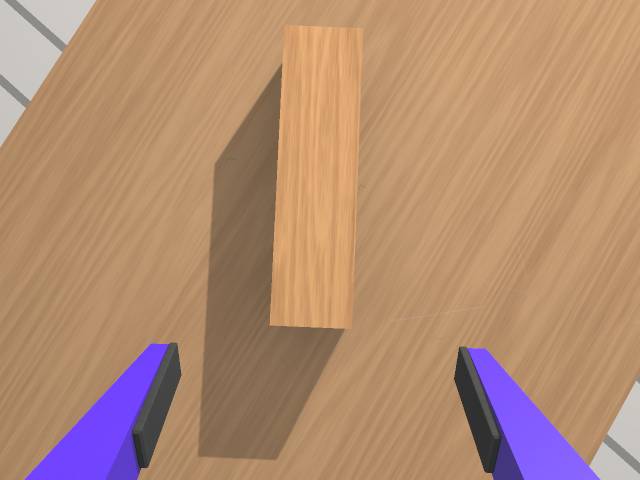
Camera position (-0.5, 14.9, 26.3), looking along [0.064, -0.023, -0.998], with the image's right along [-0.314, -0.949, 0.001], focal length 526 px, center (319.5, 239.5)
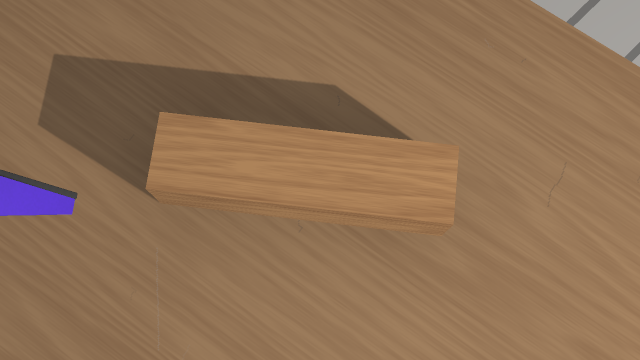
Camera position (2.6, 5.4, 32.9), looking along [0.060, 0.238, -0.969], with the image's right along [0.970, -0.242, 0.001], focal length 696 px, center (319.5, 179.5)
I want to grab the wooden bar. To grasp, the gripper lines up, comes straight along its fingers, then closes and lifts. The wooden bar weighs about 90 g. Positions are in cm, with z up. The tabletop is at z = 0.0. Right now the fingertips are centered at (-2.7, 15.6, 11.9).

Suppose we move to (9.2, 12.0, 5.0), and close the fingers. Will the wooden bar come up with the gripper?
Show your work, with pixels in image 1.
Open fingertips: (220, 33) and (400, 35)
Their height above the table: 5.0 cm
Way in: clear.
Between the pads: nothing. They close 1.9 cm short of it.
Answer: No.
